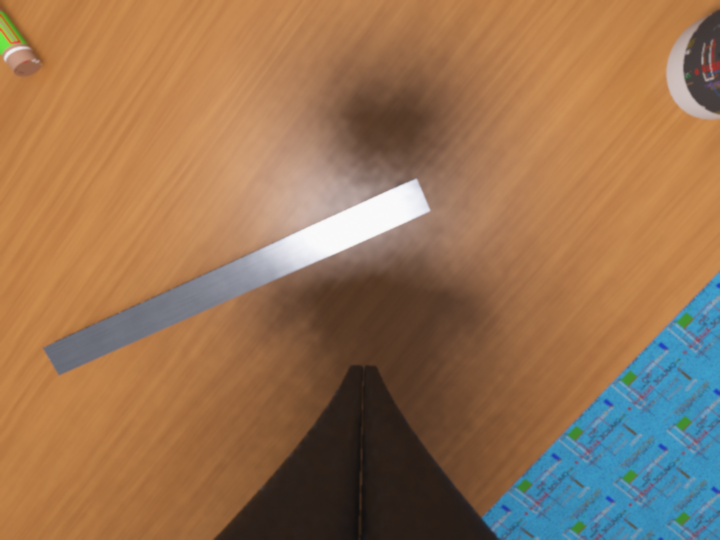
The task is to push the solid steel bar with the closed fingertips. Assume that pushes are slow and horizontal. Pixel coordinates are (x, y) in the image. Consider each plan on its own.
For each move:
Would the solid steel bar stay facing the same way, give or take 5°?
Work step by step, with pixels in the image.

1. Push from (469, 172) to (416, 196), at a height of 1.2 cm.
Center of mass: (233, 278)
The line of the push goes through the center of mass.
That leaves almost no lever to turn it.
Answer: Yes

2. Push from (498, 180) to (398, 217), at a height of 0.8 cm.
Center of mass: (233, 278)
The line of the push goes through the center of mass.
That leaves almost no lever to turn it.
Answer: Yes

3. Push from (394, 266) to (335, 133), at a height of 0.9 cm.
Center of mass: (233, 278)
Looking along the push, its line passes 9.7 cm right of the center of mass.
Pushing on the right turns it counterclockwise.
Answer: No

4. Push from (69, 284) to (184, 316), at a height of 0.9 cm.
Center of mass: (233, 278)
Looking along the push, its line passes 3.4 cm right of the center of mass.
Pushing on the right turns it counterclockwise.
Answer: No

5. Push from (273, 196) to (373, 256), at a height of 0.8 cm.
Center of mass: (233, 278)
Looking along the push, its line passes 5.9 cm left of the center of mass.
Pushing on the left turns it clockwise.
Answer: No
